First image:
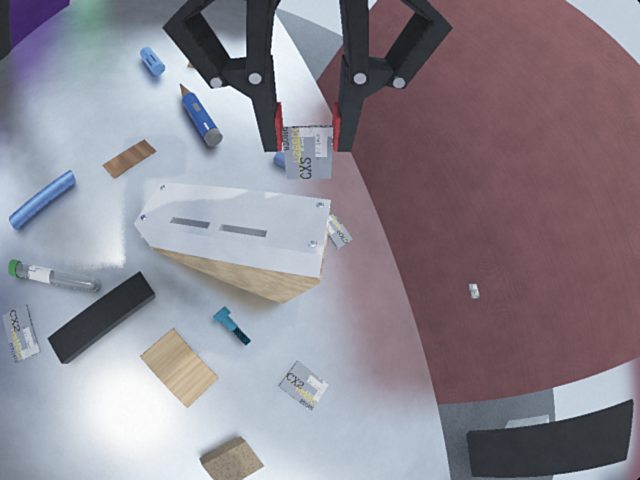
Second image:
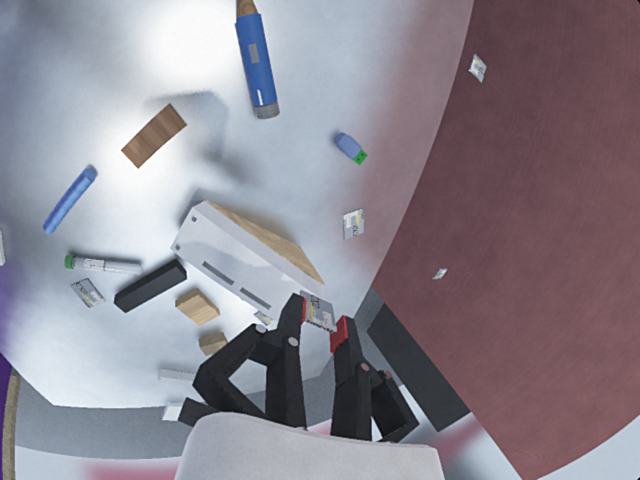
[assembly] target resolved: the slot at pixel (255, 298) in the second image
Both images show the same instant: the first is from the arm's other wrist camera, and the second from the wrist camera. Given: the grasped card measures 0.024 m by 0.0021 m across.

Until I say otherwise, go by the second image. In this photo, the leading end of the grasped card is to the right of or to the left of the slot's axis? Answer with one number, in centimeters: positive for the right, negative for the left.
4.23
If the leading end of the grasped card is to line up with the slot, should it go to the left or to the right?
Left
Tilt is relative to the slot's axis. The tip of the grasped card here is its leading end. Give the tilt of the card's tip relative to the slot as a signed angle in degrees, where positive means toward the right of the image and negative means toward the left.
+2°
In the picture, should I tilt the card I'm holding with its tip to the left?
Yes
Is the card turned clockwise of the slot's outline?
No.
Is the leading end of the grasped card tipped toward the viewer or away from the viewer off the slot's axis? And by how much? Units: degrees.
Away, 2°
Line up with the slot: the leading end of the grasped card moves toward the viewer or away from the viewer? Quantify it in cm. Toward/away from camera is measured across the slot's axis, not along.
Away, 1.26 cm
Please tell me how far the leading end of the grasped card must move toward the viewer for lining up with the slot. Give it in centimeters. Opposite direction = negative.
-1.26
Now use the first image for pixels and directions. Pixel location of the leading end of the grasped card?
[308, 177]
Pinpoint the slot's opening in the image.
[242, 230]
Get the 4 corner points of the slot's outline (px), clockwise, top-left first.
[221, 223], [267, 230], [265, 237], [218, 230]
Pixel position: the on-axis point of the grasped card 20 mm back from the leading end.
[307, 147]
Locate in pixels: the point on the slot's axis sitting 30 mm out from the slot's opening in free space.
[230, 188]
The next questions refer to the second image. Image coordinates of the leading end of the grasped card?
[316, 297]
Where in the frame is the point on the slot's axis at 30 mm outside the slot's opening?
[248, 323]
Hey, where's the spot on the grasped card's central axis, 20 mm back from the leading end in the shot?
[317, 314]
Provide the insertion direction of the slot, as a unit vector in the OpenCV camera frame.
[-0.04, -0.32, 0.95]
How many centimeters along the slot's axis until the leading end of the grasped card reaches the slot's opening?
1.17 cm
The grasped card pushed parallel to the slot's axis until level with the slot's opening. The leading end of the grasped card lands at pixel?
[315, 289]
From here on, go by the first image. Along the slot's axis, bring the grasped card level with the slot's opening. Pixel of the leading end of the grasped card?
[308, 193]
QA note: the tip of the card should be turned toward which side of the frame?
Left
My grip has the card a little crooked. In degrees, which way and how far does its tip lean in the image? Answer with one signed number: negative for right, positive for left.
-2°
